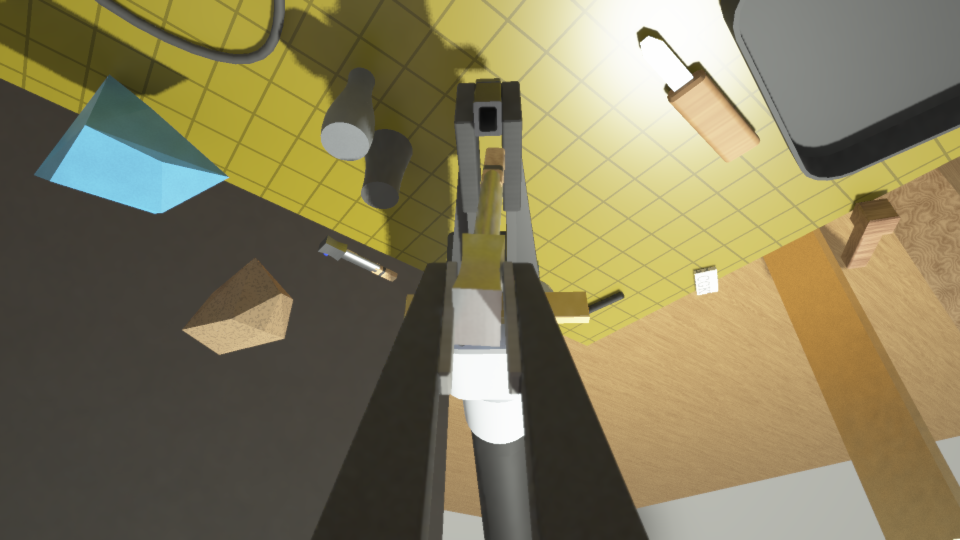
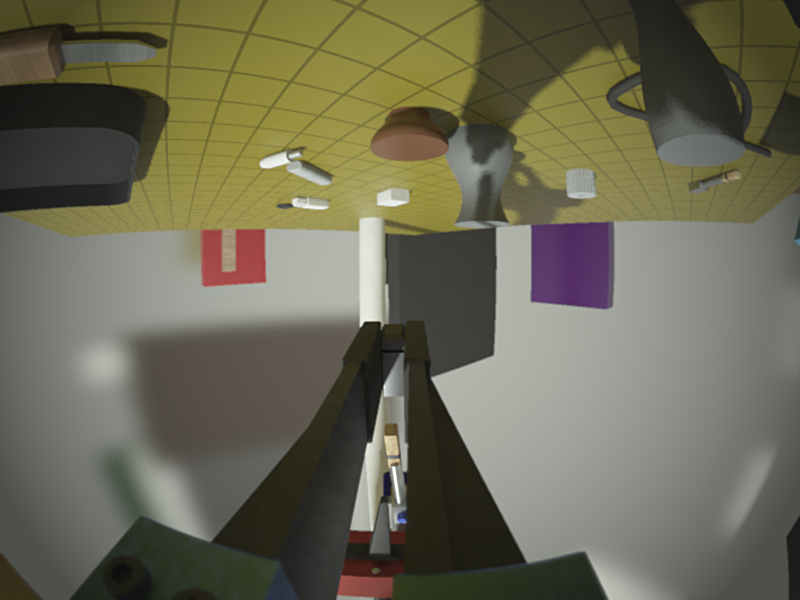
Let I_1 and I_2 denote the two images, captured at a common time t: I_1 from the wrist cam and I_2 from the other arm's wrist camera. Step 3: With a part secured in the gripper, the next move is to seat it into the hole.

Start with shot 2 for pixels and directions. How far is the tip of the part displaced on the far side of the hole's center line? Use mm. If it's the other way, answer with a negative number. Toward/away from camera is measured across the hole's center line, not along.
-5.4
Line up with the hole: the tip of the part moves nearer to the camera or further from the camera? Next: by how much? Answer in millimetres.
Further, 5.4 mm
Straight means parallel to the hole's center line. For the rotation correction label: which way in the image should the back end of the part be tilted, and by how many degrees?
Left, 3°
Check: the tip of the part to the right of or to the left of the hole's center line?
Left
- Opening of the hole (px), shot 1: (487, 119)
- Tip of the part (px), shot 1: (495, 159)
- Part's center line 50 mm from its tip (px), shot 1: (484, 257)
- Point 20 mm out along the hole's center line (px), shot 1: (487, 144)
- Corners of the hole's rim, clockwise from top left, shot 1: (478, 106), (496, 106), (497, 131), (479, 132)
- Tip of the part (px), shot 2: (390, 429)
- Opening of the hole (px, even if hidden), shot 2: (395, 387)
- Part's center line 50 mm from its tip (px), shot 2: (399, 494)
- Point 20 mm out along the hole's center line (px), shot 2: (396, 423)
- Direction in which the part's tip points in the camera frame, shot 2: [-0.07, -0.93, -0.37]
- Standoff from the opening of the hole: 18.1 mm
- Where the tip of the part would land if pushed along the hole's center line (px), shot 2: (389, 396)
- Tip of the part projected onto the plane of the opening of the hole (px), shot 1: (495, 136)
